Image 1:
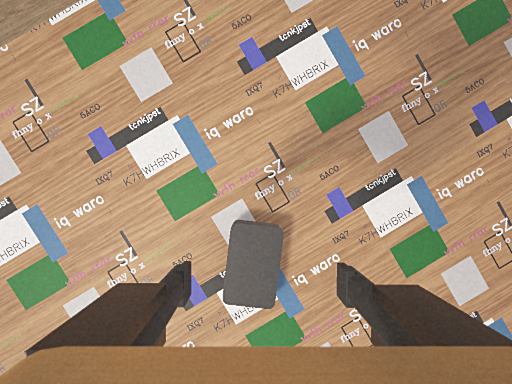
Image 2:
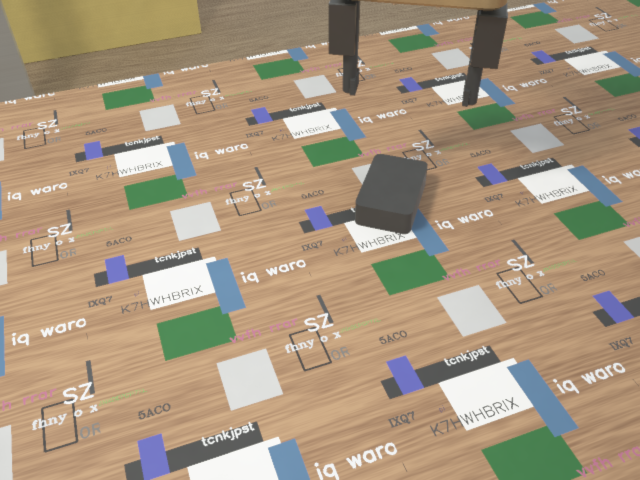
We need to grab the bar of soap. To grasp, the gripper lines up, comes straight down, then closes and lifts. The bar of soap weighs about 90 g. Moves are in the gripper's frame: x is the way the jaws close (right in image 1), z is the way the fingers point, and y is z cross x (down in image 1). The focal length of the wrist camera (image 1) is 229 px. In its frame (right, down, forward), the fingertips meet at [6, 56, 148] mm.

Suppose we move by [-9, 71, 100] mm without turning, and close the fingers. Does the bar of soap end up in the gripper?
No

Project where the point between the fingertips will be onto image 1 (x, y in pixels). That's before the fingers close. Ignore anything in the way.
[249, 305]

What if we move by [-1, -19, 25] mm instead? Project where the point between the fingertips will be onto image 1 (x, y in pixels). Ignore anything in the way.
[262, 240]

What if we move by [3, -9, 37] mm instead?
[265, 248]

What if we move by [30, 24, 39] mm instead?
[297, 288]

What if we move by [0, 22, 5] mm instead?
[263, 308]

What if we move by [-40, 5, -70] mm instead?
[159, 374]

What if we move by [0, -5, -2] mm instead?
[265, 271]

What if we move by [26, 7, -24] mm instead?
[314, 309]

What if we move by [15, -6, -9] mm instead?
[289, 274]
